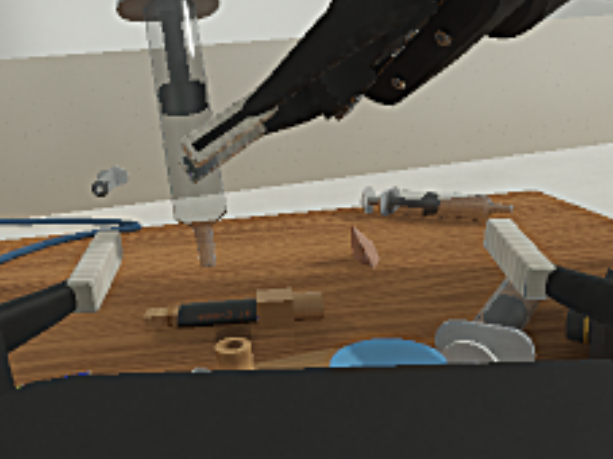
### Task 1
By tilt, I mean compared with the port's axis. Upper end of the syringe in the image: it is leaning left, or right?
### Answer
left
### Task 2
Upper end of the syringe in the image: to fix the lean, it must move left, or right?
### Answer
right
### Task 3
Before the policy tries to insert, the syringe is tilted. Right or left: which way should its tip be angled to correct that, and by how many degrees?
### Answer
Left, 3 degrees
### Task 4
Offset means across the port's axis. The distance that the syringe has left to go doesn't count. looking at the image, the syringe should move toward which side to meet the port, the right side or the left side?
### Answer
the right side
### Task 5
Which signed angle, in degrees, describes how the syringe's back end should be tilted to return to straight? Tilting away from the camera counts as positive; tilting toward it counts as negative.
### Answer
-21°
